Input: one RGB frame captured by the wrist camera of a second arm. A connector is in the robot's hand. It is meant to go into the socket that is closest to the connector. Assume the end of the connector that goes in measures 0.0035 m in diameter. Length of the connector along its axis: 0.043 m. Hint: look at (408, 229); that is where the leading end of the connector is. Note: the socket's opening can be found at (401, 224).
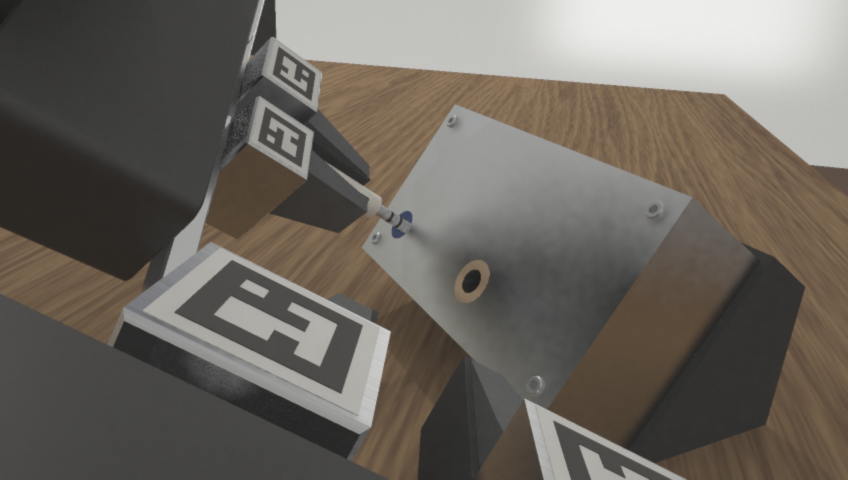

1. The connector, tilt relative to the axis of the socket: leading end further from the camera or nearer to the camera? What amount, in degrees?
1° nearer
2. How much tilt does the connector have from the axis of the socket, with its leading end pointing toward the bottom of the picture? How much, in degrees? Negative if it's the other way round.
1
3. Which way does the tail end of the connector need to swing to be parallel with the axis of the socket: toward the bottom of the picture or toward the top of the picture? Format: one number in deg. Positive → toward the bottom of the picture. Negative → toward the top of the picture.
1
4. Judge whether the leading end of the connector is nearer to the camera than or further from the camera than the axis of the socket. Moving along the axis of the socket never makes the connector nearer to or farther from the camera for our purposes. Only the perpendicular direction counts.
nearer
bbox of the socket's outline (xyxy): [397, 218, 406, 230]
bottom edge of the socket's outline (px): (398, 230)
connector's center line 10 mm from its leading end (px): (384, 213)
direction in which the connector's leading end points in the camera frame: [0.71, 0.45, 0.54]
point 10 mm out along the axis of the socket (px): (377, 210)
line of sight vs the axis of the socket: 58°
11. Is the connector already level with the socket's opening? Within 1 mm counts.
yes
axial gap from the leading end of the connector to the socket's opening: 0.02 cm
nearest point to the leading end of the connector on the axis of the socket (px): (401, 224)
